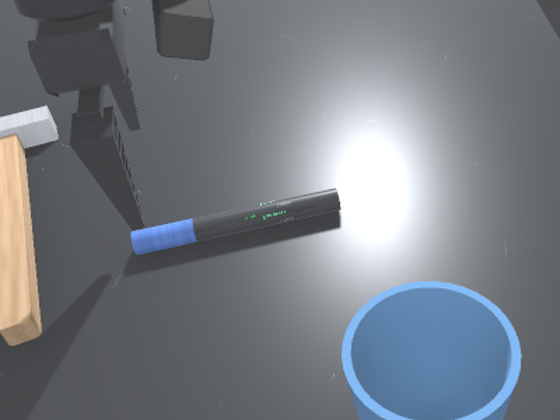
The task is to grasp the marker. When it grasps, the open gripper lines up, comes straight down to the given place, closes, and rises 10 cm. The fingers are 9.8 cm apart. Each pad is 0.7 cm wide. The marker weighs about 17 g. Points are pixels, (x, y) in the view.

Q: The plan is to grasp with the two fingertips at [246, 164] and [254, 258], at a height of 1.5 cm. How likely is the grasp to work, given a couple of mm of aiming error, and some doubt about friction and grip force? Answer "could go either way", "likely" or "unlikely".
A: unlikely
